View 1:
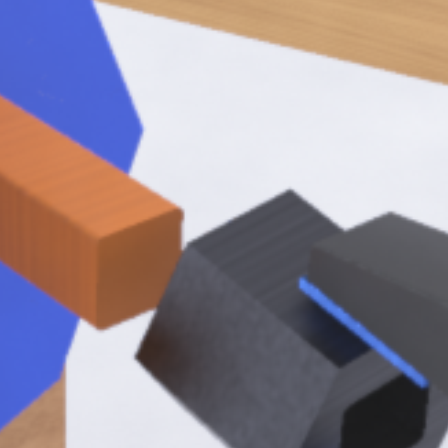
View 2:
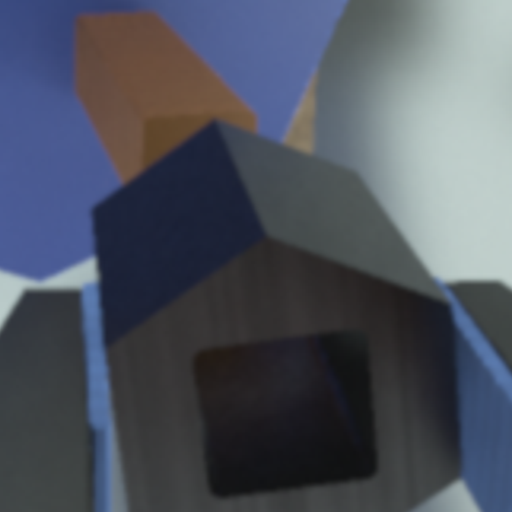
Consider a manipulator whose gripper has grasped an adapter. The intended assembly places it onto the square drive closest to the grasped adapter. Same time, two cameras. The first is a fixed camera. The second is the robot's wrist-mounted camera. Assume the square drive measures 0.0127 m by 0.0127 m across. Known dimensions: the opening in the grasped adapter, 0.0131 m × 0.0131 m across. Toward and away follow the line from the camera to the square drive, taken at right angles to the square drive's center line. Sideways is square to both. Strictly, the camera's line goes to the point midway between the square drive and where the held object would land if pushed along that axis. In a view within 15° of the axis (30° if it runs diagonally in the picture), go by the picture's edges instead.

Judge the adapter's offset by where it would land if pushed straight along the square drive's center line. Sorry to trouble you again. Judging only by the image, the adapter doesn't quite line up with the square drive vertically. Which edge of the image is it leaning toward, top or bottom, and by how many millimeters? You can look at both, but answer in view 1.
Top, 3.1 mm

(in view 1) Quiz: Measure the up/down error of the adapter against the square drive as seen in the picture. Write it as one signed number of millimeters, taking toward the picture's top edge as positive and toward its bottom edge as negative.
+3.1 mm

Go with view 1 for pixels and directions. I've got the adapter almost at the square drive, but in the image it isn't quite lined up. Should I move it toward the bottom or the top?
bottom

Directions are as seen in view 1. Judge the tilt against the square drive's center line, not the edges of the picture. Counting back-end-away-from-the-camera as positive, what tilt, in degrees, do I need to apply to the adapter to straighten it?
-6 degrees

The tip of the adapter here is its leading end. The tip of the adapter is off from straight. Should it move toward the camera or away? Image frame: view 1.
away

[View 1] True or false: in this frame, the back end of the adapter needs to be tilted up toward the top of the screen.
True

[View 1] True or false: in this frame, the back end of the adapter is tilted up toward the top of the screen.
False

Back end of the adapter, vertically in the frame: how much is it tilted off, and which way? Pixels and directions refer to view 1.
6°, down

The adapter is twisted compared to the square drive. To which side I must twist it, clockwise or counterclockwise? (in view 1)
Clockwise

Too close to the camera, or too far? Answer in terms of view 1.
Too far.

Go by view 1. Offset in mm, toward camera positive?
-3.4 mm
